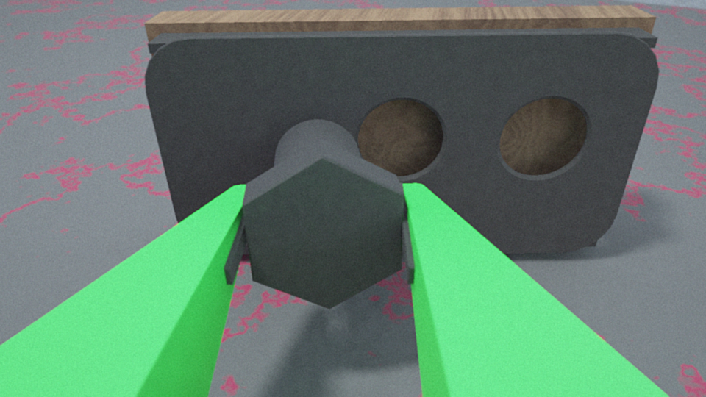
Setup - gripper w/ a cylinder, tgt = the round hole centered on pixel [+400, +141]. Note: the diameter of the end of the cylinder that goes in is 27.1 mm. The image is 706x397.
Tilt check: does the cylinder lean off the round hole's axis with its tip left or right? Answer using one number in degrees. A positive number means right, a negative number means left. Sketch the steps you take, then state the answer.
Tip at (317, 157)
50 mm back along its center line: (325, 237)
If it were straight, that would be at (302, 253)
The difference has a component of 23.8 px right
At about 4.18 px/mm, that's 23.8 / 4.18 = 5.7 mm
Its back end leans asin(5.7 / 50) = 7° that way, so its tip points left
Final answer: -7
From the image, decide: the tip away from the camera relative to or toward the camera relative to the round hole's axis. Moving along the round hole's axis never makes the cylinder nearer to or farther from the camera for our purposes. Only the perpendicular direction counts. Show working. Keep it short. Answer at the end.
Tip at (317, 157), round hole at (400, 141)
Gap along the axis ≈ 2.8 mm
Pushed straight in, it lands at (317, 153)
Its miss has a component of 12.4 px away from the camera
Scale that way ≈ 2.76 px/mm
Offset = 12.4 / 2.76 = 4.5 mm
Final answer: away
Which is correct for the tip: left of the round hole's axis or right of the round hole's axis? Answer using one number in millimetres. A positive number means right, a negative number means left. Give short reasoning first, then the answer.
Tip at (317, 157), round hole at (400, 141)
Gap along the axis ≈ 2.8 mm
Pushed straight in, it lands at (317, 153)
Its miss has a component of 82.8 px left
Scale that way ≈ 3.07 px/mm
Offset = 82.8 / 3.07 = 27.0 mm
Final answer: -27.0
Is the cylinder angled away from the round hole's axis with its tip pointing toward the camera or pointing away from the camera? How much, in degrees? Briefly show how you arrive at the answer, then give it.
Tip at (317, 157)
50 mm back along its center line: (325, 237)
If it were straight, that would be at (302, 253)
The difference has a component of 14.4 px toward the camera
At about 3.35 px/mm, that's 14.4 / 3.35 = 4.3 mm
Its back end leans asin(4.3 / 50) = 5° that way, so its tip points away from the camera
Final answer: away, 5°
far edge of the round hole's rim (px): (398, 178)
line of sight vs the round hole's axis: 26°
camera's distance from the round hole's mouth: 16.6 cm
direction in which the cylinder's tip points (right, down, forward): [-0.10, -0.45, 0.89]
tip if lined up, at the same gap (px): (401, 145)
